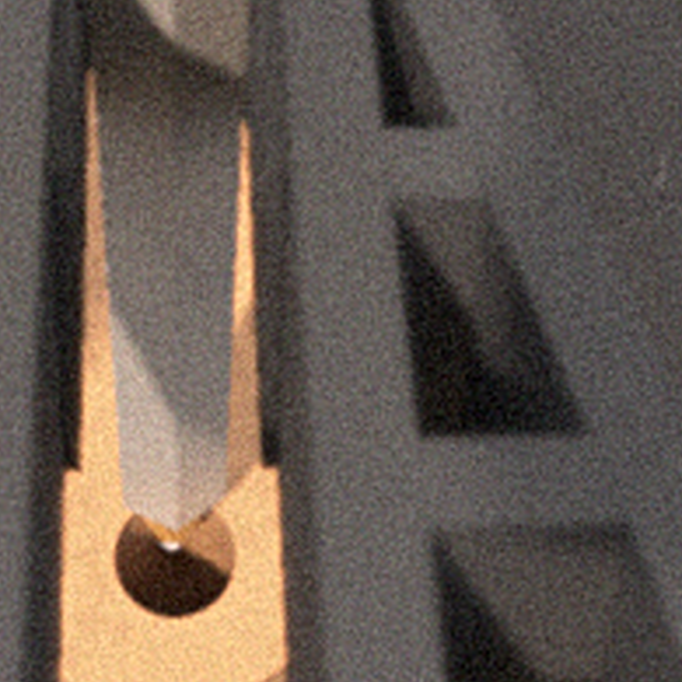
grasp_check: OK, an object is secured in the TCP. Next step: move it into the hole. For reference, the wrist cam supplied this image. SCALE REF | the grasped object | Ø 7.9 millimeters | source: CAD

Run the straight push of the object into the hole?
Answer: Yes. It's lined up and straight, so push it straight in.
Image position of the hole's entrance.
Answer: (174, 557)
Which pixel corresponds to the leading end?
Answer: (172, 544)
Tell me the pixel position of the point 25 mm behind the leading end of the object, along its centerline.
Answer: (170, 441)
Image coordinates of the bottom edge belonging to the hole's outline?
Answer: (174, 618)
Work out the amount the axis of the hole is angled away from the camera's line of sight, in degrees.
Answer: 15
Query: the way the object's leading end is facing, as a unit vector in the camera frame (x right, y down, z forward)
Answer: [-0.02, 0.47, 0.88]
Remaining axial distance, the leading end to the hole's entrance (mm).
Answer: Hard to tell when looking along the axis: roughly 0 to 15 mm. A look from the side would help.
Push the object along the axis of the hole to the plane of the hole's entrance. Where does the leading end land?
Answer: (171, 552)
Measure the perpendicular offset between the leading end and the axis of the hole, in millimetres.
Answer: 0.4
